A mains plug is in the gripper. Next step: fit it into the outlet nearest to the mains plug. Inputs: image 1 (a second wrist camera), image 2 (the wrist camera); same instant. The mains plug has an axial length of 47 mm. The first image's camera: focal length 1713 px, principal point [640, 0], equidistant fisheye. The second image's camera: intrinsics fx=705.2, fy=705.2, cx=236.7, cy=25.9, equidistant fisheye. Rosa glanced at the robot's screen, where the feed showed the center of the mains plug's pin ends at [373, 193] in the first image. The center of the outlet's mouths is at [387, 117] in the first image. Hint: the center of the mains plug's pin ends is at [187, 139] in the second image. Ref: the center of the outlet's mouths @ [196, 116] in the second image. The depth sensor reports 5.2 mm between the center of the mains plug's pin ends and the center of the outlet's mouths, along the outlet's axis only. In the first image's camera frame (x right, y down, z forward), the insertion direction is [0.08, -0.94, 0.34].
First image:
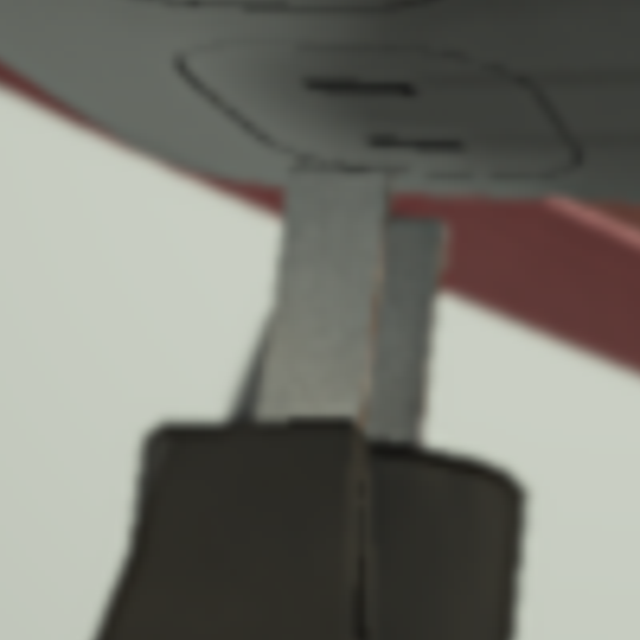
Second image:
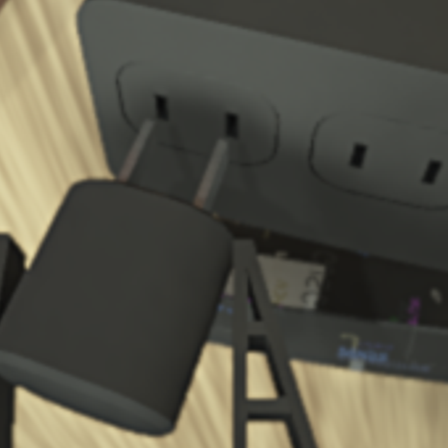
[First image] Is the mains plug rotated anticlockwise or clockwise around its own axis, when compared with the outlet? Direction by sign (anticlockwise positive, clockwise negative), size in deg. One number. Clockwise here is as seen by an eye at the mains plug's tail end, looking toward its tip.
0
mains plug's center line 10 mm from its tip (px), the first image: [354, 348]
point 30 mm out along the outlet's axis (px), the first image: [333, 583]
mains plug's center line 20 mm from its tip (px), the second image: [144, 240]
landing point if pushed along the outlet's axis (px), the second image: [197, 116]
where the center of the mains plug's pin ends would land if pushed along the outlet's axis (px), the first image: [383, 116]
